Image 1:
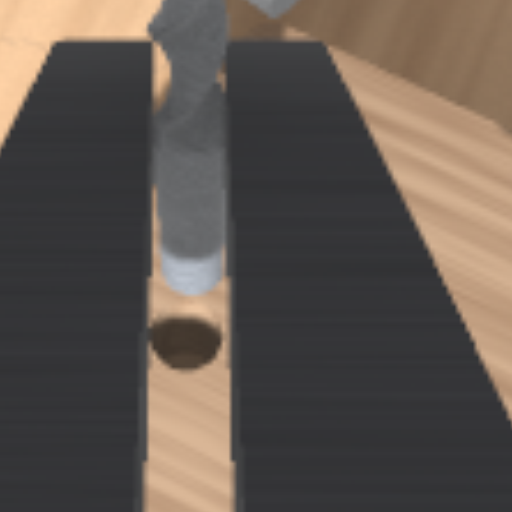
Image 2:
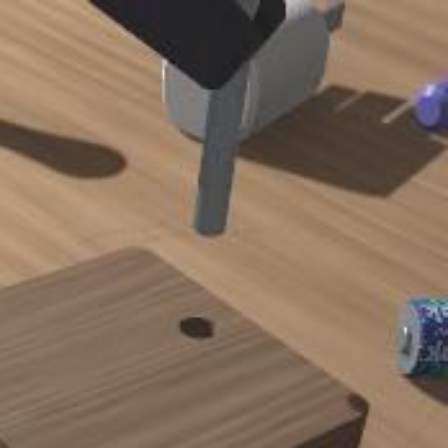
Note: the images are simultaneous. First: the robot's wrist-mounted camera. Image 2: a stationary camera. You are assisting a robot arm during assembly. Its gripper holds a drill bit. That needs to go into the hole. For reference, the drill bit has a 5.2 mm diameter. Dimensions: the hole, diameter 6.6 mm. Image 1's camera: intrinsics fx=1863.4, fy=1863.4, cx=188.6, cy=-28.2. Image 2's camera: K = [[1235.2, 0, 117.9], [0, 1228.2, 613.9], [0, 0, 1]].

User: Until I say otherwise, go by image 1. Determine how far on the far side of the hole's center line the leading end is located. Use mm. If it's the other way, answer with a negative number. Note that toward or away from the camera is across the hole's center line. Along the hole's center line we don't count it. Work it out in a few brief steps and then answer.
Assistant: Image 1: leading end at (192, 267), hole at (186, 335)
Image 2: leading end at (208, 230), hole at (198, 327)
Let g be the gap along the axis, d the offset away from image 1's camera, and s the offset to the right in image 1
s ≈ 0.6 mm
In image 1 it looks 5.5 mm out along the axis: 0.32 g + 0.95 d = 5.5
In image 2 it looks 15.1 mm out along the axis: 0.85 g - 0.15 d - 0.51 s = 15.1
Solving: g = 18.1 mm, d = -0.3 mm
Final answer: -0.3

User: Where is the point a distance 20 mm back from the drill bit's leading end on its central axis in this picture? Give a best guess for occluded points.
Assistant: (190, 167)

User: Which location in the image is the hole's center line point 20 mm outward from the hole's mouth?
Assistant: (185, 254)

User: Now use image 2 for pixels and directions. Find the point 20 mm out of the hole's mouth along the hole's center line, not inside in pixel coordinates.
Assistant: (213, 218)

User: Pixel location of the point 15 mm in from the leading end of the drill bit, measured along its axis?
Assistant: (221, 138)

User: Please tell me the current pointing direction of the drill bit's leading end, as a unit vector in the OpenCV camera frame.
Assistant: [-0.08, 0.70, 0.71]

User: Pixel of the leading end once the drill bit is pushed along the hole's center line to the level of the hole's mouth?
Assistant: (194, 329)

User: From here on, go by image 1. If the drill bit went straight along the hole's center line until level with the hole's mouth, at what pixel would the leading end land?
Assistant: (192, 339)

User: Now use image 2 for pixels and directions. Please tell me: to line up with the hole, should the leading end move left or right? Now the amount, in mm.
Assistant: Right, 0.5 mm
